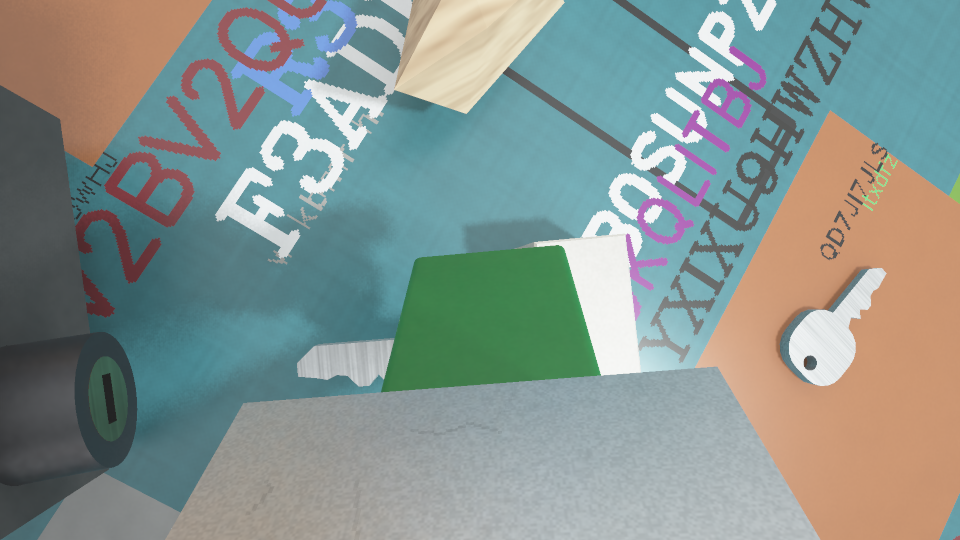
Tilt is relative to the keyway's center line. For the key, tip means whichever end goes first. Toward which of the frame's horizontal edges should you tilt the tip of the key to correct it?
Toward the bottom edge
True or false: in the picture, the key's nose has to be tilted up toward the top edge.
False
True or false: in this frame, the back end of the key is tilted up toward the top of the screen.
False
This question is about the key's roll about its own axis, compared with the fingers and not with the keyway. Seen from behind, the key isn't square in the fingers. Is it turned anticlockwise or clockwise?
clockwise
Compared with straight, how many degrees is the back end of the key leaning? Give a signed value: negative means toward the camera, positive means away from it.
-13°
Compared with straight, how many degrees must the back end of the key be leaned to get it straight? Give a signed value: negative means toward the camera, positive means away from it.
+13°
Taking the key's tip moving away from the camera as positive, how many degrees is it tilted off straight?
13°
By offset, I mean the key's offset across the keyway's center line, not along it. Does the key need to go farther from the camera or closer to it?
Farther from the camera, by 1.4 mm.
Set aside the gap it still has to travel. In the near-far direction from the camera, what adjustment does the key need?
Move it farther from the camera.
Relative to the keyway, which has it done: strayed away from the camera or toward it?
toward
